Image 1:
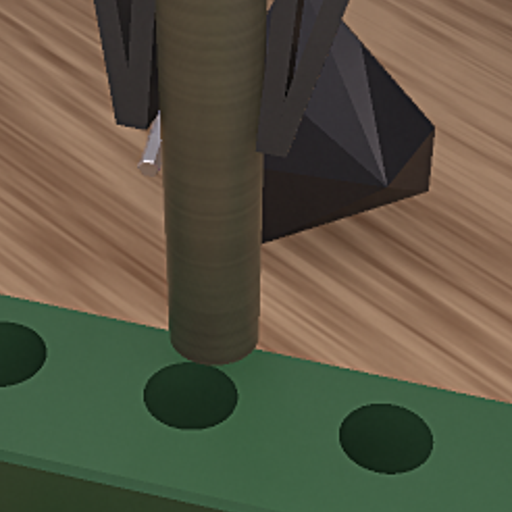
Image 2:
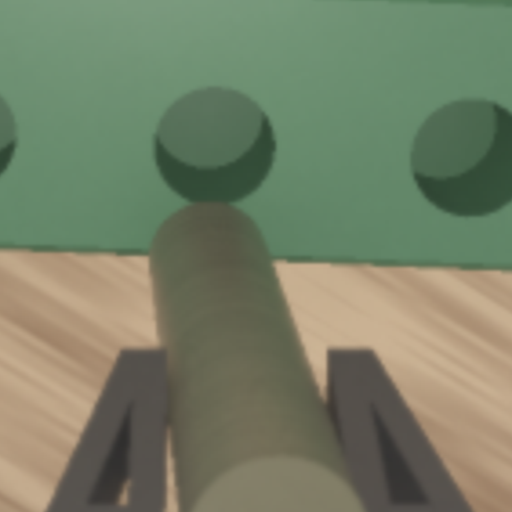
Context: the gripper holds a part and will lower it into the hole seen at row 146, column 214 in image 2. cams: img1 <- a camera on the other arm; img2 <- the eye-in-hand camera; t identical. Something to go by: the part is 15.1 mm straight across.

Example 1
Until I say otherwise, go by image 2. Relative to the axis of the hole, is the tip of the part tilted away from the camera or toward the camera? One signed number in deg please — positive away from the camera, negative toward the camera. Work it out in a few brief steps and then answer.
If it were straight, the part would be seen about 18° from end-on
It's seen about 19° from end-on
Its rear end leans 19 - 18 = 1° away from the camera, so its tip points toward the camera
=> -1
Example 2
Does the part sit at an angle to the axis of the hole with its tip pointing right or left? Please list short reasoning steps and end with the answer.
Tip at [208, 259]
50 mm back along its center line: [250, 435]
If it were straight, that would be at [232, 426]
The difference has a component of 16.6 px right
At about 10.75 px/mm, that's 16.6 / 10.75 = 1.5 mm
Its rear end leans asin(1.5 / 50) = 2° that way, so its tip points left
=> left
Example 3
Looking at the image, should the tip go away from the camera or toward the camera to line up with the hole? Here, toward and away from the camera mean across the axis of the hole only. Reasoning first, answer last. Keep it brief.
Image 2: tip at [208, 259], hole at [214, 146]
Image 1: tip at [214, 334], hole at [190, 395]
Let g be the gap along the axis, d the offset away from image 2's camera, and s the offset to the right in image 2
s ≈ -3.1 mm
In image 2 it looks 13.6 mm out along the axis: 0.24 g + 0.97 d + 0.03 s = 13.6
In image 1 it looks 10.3 mm out along the axis: 0.69 g + 0.72 d + 0.04 s = 10.3
Solving: g = 0.5 mm, d = 14.0 mm
=> toward
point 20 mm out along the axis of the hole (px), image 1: [192, 302]
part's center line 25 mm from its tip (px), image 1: [213, 212]
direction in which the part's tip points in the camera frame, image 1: [-0.06, 0.65, 0.76]
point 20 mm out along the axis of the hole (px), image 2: [223, 188]
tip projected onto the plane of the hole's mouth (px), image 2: [208, 258]
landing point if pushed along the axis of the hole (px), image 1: [214, 336]
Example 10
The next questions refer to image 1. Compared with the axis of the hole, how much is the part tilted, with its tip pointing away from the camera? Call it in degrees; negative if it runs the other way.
-1
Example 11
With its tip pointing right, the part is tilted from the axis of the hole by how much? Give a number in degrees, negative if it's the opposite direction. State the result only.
2
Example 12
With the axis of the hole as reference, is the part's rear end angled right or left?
left
